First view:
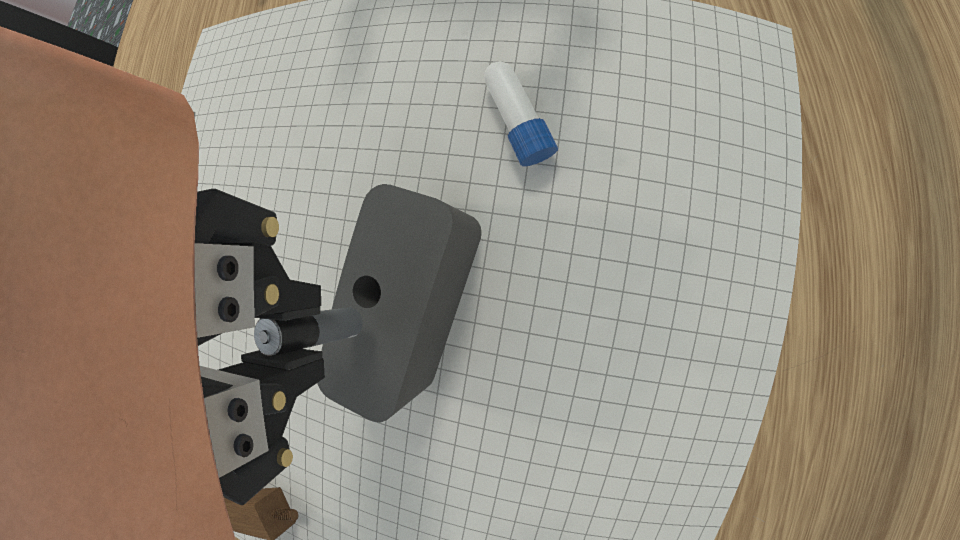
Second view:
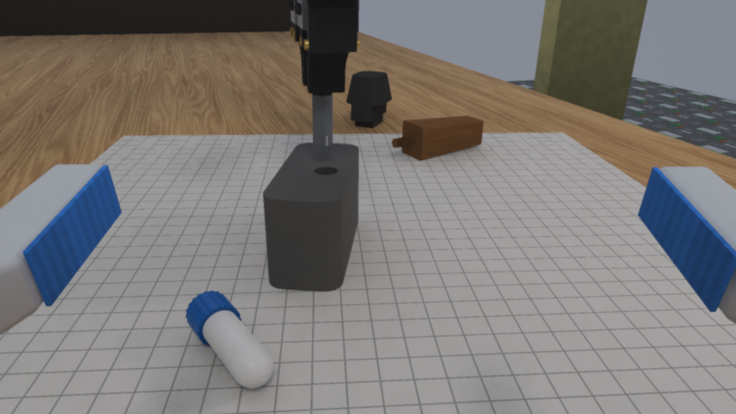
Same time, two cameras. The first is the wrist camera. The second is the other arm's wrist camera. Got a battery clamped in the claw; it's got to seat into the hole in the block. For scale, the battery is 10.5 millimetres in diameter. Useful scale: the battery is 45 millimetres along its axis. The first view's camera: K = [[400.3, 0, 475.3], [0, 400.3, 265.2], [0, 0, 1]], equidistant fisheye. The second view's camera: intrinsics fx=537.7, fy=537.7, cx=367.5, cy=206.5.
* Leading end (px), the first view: [350, 322]
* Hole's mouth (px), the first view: [366, 291]
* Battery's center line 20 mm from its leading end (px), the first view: [318, 327]
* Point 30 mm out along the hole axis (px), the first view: [321, 297]
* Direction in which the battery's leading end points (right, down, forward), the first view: [0.23, 0.04, 0.97]
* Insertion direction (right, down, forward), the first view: [0.23, 0.00, 0.97]
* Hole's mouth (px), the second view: [326, 170]
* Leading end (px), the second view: [322, 143]
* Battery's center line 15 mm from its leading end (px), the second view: [322, 115]
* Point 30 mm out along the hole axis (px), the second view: [325, 114]
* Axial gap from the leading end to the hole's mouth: 12.0 mm
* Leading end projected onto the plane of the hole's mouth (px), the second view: [323, 164]
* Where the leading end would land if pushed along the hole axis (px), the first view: [366, 318]
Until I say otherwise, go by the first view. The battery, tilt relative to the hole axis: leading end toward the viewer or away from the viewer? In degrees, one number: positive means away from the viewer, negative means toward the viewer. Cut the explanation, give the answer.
0
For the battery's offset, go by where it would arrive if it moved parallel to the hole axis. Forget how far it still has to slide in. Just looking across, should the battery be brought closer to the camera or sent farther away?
closer
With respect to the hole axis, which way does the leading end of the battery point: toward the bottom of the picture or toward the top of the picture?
Down
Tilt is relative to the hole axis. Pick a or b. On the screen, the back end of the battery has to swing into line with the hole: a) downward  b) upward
a
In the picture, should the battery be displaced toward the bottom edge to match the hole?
No
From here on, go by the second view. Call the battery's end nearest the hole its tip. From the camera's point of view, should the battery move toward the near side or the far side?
Toward the near side.
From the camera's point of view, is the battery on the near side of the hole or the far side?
The far side.
